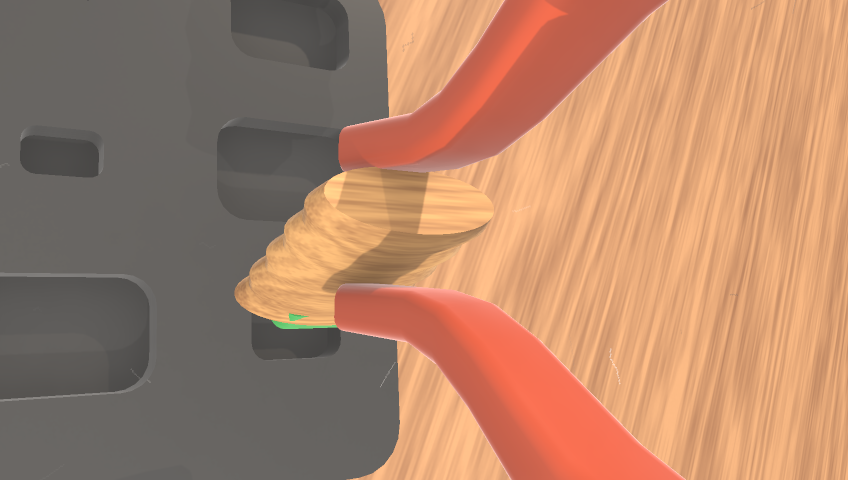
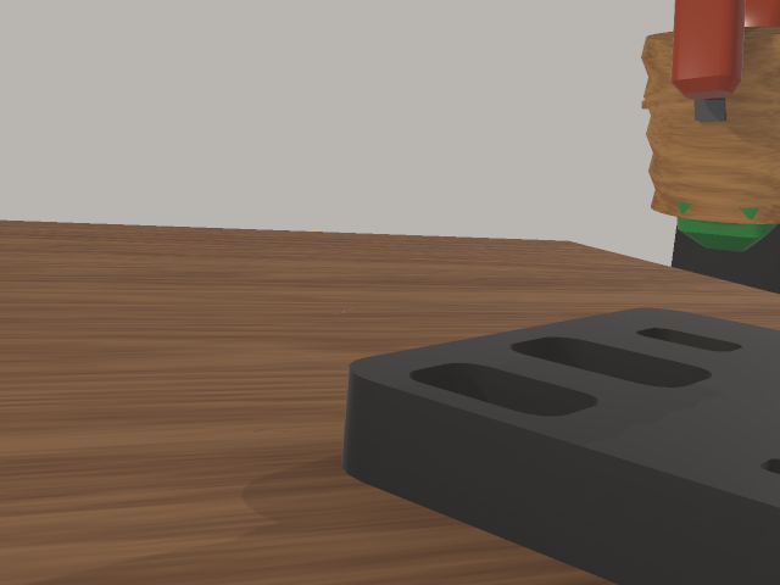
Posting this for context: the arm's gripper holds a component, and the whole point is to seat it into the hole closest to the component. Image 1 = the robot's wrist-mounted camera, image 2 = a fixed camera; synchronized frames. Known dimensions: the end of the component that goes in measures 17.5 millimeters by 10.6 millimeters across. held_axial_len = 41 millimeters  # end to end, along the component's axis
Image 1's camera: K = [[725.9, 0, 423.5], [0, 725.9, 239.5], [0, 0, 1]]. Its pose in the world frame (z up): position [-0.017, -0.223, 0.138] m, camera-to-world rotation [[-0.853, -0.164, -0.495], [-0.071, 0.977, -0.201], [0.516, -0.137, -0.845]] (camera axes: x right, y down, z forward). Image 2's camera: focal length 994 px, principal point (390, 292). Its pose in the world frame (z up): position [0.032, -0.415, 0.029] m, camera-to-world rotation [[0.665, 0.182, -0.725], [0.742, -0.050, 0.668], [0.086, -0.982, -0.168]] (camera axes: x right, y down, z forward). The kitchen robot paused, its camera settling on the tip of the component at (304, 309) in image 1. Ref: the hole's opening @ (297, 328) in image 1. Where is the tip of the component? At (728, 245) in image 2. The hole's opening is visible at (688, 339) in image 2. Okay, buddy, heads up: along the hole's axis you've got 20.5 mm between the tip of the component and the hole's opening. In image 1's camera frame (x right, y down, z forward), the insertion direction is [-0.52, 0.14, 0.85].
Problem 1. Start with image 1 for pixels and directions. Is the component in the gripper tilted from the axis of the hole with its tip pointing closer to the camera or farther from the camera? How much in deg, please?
Closer, 4°
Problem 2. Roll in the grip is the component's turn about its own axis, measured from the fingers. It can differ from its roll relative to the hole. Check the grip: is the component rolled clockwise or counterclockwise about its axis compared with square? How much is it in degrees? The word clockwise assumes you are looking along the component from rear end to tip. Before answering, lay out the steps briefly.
Across its tip, its midline runs from (302, 297) to (307, 321)
Square in the fingers, that would run from (302, 297) to (307, 321)
So it's rolled about 0°
=> 0°
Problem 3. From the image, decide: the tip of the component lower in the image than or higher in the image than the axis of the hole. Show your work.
Tip at (304, 309), hole at (297, 328)
Gap along the axis ≈ 20.5 mm
Pushed straight in, it lands at (267, 314)
Its miss has a component of 16.5 px up in the image
Scale that way ≈ 4.78 px/mm
Offset = 16.5 / 4.78 = 3.5 mm
=> Higher
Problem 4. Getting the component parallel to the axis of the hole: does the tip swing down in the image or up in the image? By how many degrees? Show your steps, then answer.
Tip at (304, 309)
30 mm back along its center line: (380, 234)
If it were straight, that would be at (380, 298)
The difference has a component of 63.8 px up in the image
At about 6.6 px/mm, that's 63.8 / 6.6 = 9.7 mm
Its rear end leans asin(9.7 / 30) = 19° that way, so its tip points down in the image
=> Up, 19°
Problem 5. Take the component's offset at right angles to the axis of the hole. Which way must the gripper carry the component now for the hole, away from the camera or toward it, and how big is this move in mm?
Away from the camera, 6.2 mm.
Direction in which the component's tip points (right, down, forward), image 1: [-0.51, 0.45, 0.73]
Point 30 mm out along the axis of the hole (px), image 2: (709, 192)
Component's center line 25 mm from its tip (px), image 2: (724, 119)
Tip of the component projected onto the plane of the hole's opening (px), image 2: (713, 347)
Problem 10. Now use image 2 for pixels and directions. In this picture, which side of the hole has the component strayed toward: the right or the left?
It has strayed toward the right.
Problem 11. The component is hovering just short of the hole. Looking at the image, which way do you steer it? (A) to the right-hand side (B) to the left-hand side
B
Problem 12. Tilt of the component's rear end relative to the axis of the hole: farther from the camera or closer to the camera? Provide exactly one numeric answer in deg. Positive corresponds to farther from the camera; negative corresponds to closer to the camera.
-17
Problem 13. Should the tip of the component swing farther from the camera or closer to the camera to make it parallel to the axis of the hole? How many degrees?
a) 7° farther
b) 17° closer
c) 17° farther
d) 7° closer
b
